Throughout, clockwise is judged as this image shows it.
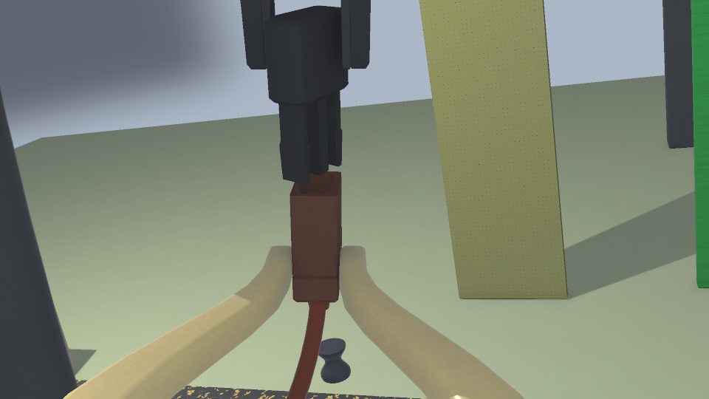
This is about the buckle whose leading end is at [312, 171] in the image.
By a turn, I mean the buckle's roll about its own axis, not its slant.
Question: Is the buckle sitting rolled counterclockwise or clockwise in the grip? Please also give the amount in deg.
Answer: 31° clockwise
